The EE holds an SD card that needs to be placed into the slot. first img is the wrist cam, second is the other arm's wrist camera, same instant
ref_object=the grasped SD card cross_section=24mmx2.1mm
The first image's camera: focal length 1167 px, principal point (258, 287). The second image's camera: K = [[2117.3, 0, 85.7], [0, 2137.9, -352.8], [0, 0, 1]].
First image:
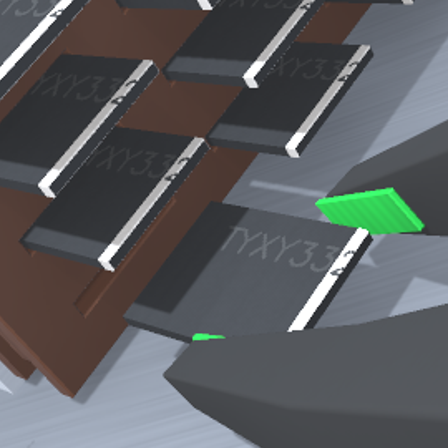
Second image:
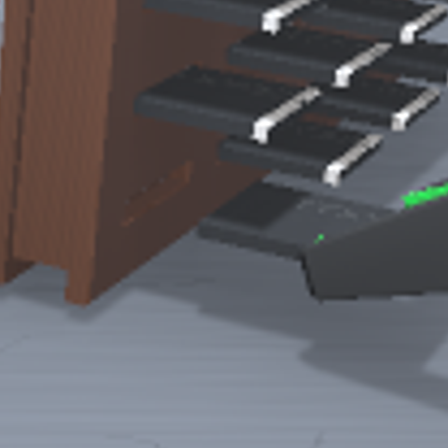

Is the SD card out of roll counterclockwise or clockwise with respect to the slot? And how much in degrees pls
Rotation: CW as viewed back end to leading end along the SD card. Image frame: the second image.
0 degrees
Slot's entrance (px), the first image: (126, 250)
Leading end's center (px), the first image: (170, 261)
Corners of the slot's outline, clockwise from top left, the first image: (165, 188), (174, 200), (85, 315), (74, 303)
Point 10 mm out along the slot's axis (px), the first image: (167, 260)
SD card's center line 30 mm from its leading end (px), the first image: (316, 297)
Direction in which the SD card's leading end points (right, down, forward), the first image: [-0.72, -0.18, 0.67]
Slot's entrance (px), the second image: (158, 191)
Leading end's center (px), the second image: (226, 207)
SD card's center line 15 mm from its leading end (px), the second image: (327, 230)
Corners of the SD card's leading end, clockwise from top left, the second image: (197, 222), (255, 179), (254, 194), (195, 237)
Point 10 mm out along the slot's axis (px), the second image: (223, 206)
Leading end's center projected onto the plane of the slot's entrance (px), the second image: (158, 192)
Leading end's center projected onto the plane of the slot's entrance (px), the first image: (126, 250)

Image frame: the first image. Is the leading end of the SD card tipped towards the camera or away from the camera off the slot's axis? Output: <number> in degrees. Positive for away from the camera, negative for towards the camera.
0
